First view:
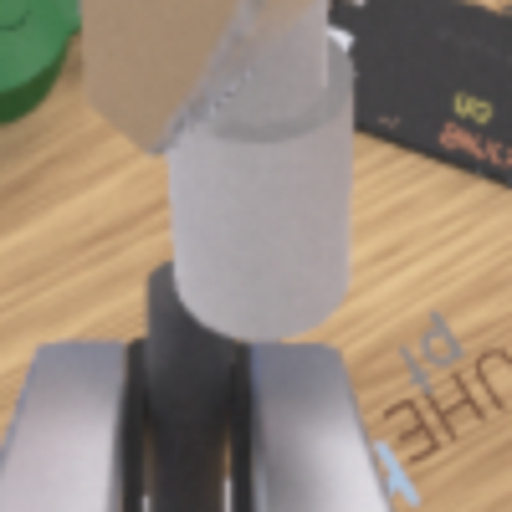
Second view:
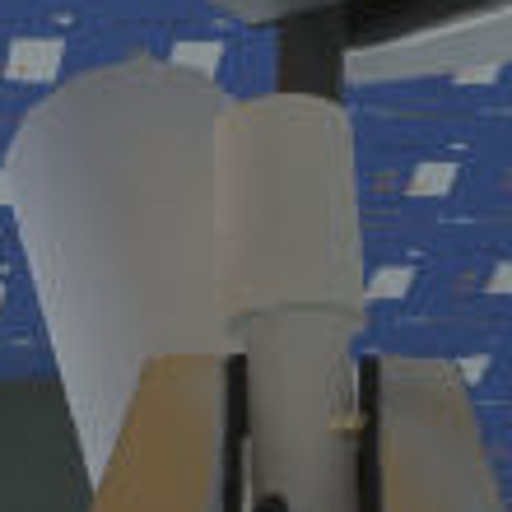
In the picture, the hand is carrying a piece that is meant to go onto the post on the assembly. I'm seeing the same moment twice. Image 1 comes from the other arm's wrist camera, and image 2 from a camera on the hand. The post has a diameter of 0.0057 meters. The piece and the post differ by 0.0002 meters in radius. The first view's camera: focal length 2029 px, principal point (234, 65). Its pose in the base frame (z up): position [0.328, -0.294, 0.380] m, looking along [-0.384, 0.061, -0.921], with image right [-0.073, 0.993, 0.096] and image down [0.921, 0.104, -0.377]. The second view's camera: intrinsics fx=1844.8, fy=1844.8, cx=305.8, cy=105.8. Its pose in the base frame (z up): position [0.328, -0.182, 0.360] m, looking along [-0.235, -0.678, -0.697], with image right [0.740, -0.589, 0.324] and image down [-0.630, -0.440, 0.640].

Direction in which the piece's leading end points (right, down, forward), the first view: [0.02, 0.74, 0.67]
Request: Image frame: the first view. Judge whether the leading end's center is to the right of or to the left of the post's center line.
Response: Right
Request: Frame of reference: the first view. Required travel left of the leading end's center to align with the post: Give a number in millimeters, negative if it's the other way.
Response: +5
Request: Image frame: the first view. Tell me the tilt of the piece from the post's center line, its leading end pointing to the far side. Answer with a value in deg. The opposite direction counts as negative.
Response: +3.5
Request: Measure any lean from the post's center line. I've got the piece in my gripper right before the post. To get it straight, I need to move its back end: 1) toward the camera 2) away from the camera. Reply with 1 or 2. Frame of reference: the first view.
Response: 2
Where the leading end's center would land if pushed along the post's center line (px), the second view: (281, 101)
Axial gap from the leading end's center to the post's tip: 2 mm
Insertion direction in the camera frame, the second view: [0.01, -0.90, 0.43]
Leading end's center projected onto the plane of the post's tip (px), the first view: (261, 297)
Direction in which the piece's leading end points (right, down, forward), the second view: [-0.06, -0.90, 0.43]
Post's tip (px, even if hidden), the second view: (309, 122)
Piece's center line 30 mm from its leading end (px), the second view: (305, 489)
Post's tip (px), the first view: (189, 287)
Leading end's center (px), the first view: (262, 276)
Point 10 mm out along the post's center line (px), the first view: (190, 172)
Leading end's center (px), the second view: (281, 121)
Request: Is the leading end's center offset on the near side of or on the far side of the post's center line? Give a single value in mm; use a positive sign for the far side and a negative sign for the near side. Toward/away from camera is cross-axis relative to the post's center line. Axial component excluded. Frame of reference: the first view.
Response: -1
